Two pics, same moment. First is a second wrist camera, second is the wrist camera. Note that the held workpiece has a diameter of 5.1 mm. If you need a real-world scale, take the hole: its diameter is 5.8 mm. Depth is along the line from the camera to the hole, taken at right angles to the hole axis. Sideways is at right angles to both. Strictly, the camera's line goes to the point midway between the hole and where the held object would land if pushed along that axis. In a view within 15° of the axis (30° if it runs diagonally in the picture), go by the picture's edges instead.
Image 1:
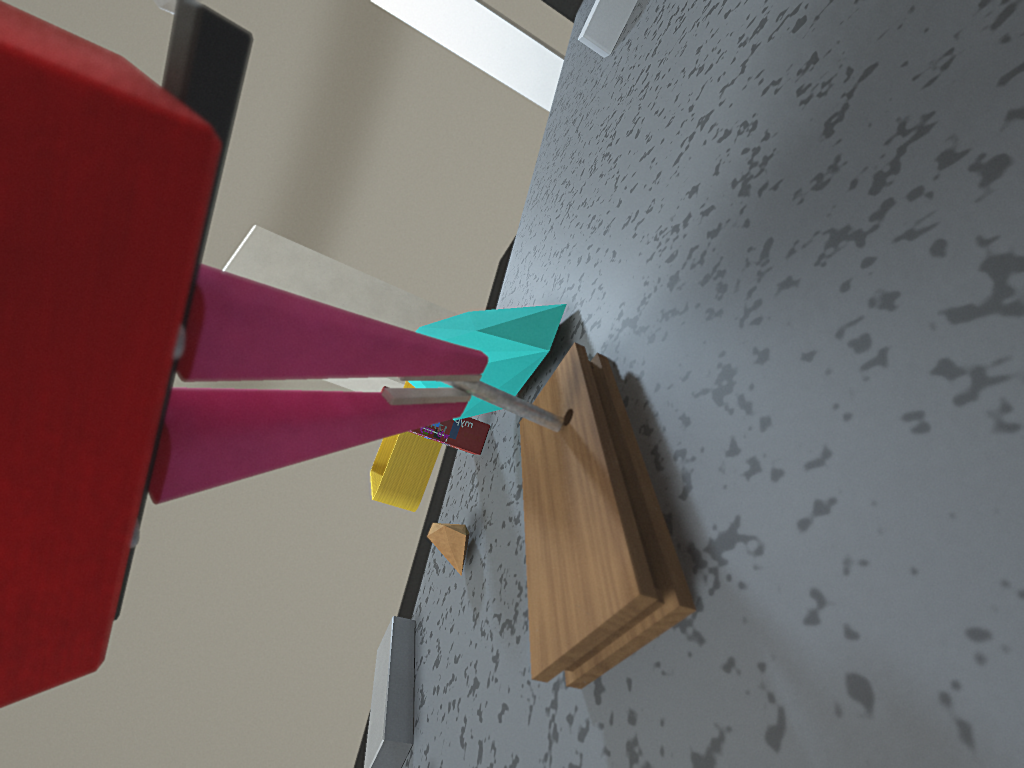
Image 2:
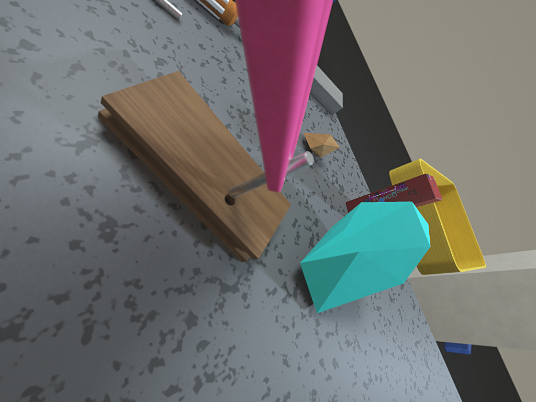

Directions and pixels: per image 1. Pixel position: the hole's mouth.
(568, 417)
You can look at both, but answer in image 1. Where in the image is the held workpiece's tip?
(560, 425)
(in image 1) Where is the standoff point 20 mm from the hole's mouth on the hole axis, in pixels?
(512, 394)
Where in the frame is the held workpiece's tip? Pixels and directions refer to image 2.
(232, 193)
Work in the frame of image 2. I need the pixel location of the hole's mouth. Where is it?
(229, 199)
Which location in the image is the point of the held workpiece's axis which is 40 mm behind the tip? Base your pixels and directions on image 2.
(296, 163)
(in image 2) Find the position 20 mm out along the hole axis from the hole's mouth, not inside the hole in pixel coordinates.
(254, 184)
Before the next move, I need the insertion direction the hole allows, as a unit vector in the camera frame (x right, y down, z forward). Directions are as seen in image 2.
[-0.64, 0.31, 0.70]
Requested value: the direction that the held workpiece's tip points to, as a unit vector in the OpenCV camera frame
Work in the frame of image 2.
[-0.71, 0.25, 0.66]
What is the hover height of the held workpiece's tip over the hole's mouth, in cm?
0.1 cm
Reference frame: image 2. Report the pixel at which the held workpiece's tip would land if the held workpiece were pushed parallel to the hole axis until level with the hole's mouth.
(231, 194)
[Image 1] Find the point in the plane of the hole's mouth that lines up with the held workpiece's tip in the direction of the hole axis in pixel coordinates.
(563, 426)
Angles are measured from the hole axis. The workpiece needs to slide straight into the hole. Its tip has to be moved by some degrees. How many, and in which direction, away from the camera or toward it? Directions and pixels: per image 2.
2 degrees, away from the camera.
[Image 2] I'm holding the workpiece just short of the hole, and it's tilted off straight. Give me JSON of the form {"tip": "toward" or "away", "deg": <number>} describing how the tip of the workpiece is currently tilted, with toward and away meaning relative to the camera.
{"tip": "toward", "deg": 2}
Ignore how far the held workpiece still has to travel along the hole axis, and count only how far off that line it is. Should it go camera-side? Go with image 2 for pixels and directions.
Yes.
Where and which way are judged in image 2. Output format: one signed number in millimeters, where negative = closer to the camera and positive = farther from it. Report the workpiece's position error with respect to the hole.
3
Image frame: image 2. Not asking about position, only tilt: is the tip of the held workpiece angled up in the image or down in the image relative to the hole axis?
up
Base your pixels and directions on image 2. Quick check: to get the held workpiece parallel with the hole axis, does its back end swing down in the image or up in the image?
up
